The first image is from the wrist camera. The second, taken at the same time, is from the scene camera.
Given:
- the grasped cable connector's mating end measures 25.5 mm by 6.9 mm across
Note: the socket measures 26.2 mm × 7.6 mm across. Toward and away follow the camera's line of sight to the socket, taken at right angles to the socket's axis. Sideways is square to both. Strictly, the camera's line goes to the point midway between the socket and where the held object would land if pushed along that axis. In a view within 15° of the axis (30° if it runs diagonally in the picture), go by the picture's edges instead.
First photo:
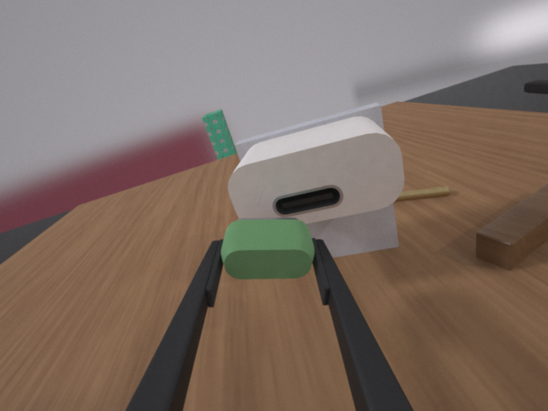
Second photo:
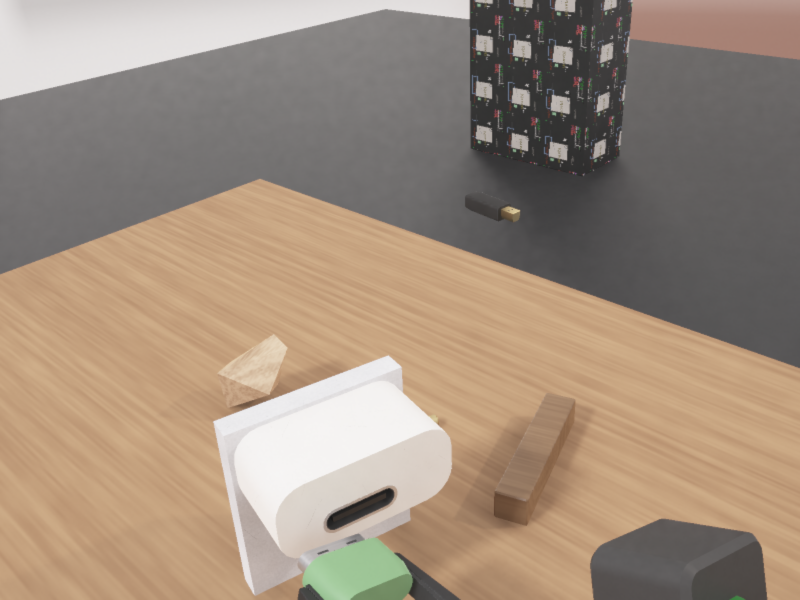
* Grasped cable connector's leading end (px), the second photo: (330, 550)
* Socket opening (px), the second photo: (361, 508)

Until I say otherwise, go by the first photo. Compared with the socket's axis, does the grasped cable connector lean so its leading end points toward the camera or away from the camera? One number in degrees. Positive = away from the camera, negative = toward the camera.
2.5

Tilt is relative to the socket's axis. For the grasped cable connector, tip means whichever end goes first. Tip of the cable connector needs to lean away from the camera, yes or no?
No
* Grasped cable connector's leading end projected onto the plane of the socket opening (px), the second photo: (318, 534)
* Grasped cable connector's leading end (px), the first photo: (267, 225)

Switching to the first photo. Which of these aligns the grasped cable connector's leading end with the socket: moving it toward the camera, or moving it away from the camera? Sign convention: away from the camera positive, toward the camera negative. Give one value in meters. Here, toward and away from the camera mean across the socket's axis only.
-0.0086
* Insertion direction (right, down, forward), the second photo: [-0.52, -0.40, 0.75]
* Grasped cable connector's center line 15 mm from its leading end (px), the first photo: (267, 246)
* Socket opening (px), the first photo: (307, 201)
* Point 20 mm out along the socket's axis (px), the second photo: (391, 546)
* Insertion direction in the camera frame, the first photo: [0.11, -0.45, 0.89]
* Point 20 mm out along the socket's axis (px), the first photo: (306, 227)

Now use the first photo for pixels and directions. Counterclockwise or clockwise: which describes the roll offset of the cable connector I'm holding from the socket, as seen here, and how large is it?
Clockwise, 16.6°.

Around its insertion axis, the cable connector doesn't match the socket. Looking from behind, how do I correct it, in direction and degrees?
Counter-clockwise by 16.6°

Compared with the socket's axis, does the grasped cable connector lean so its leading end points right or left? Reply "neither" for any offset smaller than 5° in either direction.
Left

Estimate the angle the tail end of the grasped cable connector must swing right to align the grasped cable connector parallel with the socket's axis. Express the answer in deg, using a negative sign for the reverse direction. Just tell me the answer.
-7.5
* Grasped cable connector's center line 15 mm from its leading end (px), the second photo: (358, 578)
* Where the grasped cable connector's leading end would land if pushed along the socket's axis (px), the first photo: (270, 215)

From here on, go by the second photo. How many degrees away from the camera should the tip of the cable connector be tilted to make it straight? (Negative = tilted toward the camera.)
3.5°

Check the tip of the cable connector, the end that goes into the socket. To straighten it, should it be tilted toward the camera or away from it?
Away from it
